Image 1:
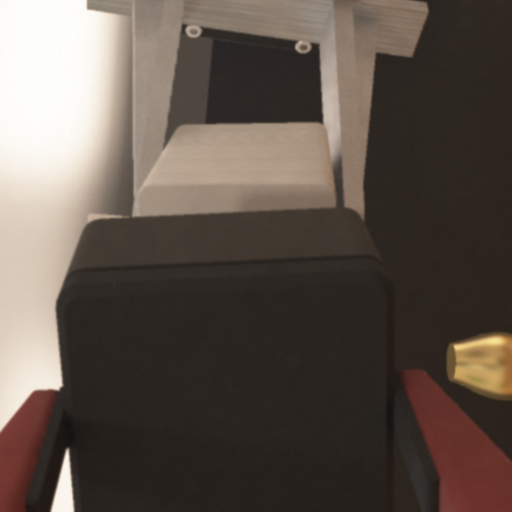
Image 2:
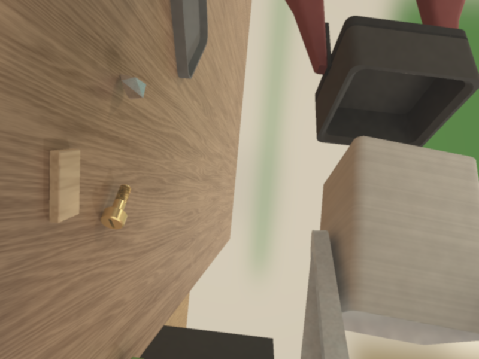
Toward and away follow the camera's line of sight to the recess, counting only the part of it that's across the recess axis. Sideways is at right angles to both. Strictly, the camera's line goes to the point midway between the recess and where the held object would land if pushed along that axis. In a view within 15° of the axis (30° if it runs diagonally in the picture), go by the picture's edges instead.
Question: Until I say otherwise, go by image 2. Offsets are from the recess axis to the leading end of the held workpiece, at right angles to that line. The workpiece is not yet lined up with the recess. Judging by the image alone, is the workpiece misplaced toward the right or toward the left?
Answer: Toward the left

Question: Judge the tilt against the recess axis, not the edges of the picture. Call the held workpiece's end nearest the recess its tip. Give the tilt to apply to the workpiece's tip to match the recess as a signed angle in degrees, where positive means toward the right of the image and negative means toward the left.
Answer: -6°

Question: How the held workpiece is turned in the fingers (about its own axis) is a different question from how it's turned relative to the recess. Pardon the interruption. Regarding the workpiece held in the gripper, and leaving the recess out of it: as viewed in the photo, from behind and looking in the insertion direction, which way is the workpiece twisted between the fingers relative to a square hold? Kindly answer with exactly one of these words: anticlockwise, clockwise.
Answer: clockwise
